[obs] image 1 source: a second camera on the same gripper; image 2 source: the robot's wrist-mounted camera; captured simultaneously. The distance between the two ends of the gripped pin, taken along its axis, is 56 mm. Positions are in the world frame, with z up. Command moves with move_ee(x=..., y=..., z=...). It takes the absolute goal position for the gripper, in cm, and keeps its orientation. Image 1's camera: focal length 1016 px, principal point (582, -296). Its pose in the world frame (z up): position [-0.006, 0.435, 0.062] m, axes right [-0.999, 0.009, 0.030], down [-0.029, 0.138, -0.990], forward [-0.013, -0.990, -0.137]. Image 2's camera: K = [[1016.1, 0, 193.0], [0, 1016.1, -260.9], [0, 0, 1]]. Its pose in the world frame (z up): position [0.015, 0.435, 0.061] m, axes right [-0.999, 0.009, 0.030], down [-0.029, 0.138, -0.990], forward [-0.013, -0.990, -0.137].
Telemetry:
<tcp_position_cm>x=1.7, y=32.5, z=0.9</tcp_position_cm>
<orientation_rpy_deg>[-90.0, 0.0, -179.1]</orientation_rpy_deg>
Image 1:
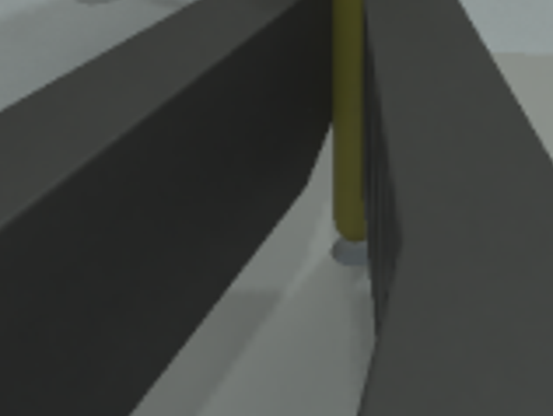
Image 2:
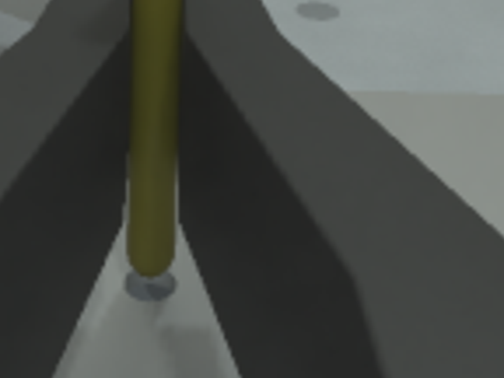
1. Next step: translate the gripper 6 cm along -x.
move_ee(x=-4.3, y=32.5, z=0.9)

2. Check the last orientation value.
[-90.0, 0.0, -179.1]

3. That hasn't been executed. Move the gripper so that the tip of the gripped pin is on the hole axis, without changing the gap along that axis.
move_ee(x=1.7, y=32.5, z=0.9)
